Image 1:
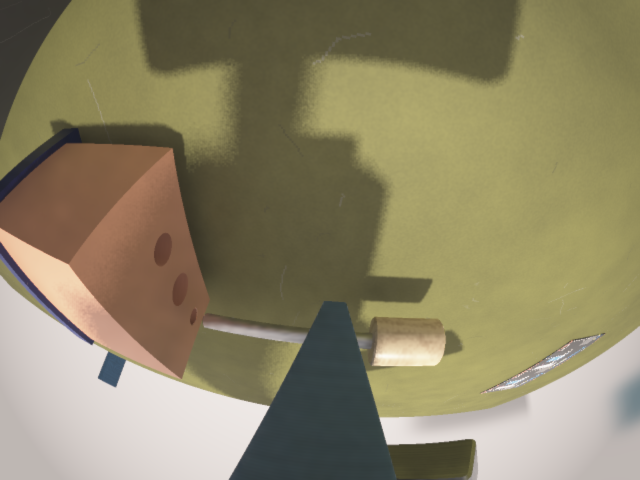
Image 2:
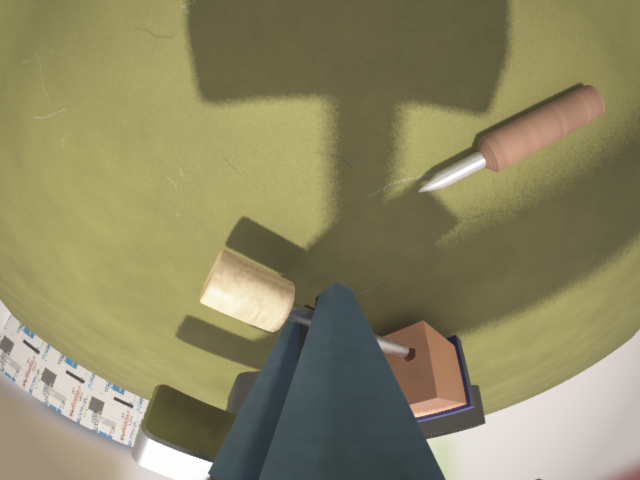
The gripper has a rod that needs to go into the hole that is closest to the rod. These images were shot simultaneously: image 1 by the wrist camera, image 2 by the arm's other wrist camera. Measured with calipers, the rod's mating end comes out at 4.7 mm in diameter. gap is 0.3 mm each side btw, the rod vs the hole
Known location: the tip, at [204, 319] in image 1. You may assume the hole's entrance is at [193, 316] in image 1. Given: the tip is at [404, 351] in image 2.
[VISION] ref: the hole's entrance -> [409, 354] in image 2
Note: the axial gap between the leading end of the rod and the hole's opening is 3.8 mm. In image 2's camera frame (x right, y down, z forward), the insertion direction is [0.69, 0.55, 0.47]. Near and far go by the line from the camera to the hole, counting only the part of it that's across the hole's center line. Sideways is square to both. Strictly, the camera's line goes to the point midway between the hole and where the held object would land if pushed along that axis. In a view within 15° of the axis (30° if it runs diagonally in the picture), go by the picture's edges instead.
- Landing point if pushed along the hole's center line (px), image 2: [409, 353]
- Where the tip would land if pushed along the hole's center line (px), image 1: [194, 316]
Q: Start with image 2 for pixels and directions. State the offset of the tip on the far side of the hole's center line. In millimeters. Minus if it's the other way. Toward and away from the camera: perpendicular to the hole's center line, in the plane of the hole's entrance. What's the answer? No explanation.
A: -0.1
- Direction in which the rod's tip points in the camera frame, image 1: [-0.99, -0.07, 0.08]
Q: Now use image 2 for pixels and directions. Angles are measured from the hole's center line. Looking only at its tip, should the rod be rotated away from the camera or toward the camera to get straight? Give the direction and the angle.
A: Away from the camera, 7°
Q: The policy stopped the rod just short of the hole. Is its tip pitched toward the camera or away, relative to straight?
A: Its tip is pitched toward the camera.
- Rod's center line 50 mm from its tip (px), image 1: [370, 340]
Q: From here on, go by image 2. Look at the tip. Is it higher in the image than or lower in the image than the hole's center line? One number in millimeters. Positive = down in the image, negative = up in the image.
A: -0.1
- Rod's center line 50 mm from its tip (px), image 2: [282, 307]
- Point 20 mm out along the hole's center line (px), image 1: [254, 332]
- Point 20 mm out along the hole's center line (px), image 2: [380, 338]
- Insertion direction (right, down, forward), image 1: [-0.98, -0.19, -0.05]
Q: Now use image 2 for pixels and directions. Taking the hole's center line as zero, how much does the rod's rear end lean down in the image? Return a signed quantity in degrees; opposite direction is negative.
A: +7
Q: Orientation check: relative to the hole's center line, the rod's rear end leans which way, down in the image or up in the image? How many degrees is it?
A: Down, 7°
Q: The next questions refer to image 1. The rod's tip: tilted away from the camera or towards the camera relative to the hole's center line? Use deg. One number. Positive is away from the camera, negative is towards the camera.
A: +9
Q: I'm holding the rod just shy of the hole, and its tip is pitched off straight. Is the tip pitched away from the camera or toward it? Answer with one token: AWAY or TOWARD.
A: AWAY
